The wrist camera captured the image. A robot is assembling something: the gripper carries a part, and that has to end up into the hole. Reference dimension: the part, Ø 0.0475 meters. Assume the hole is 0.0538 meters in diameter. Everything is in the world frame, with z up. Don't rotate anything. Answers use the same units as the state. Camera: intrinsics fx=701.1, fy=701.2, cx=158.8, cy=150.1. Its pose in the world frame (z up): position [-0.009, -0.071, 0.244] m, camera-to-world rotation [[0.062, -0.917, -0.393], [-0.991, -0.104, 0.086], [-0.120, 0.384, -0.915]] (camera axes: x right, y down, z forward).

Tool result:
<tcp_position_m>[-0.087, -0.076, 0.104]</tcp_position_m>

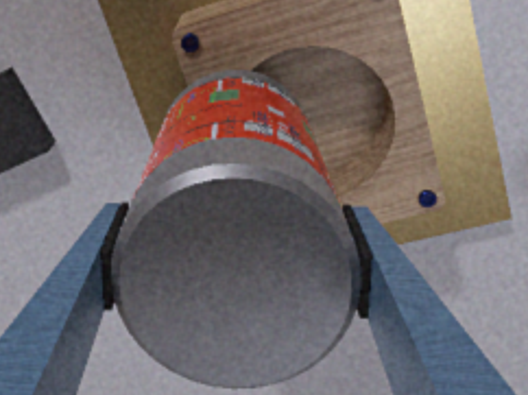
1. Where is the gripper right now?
[-0.087, -0.076, 0.104]

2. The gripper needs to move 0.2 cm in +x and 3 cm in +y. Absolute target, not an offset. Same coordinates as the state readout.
[-0.085, -0.046, 0.104]

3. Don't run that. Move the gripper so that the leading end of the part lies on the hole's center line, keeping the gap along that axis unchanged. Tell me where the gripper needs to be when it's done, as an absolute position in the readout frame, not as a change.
[-0.082, -0.099, 0.104]
